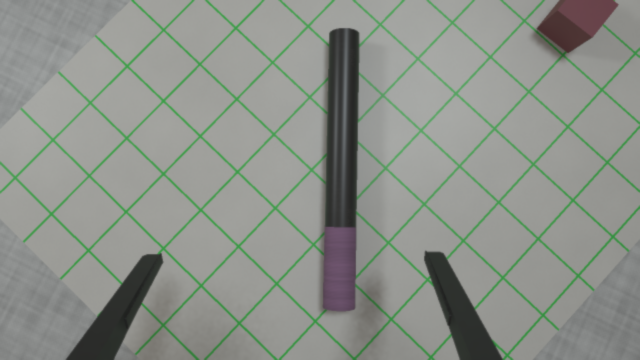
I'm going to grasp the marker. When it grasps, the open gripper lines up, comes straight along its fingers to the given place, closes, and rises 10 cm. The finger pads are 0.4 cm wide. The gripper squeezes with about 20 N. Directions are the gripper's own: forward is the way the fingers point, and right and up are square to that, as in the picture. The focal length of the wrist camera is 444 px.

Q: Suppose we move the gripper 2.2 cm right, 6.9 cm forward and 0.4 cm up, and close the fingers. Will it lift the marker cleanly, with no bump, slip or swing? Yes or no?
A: Yes

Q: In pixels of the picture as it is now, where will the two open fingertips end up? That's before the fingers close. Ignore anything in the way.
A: (247, 171) and (438, 169)
